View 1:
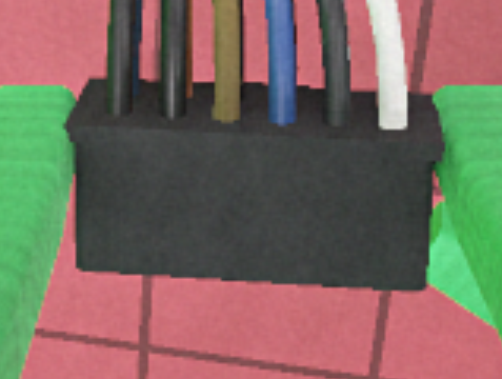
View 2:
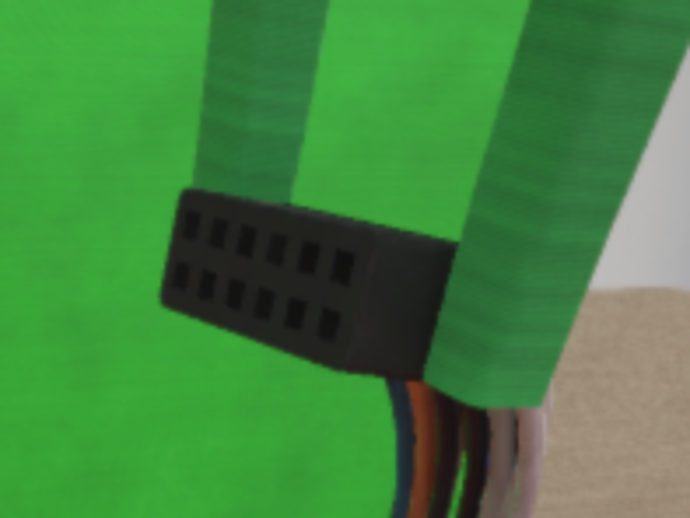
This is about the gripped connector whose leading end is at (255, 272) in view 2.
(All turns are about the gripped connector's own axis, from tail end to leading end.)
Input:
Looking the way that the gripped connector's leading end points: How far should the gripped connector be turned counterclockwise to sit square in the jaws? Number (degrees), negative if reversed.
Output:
5.8
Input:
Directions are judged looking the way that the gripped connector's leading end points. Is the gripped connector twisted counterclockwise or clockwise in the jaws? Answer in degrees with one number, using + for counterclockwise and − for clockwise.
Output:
-5.8
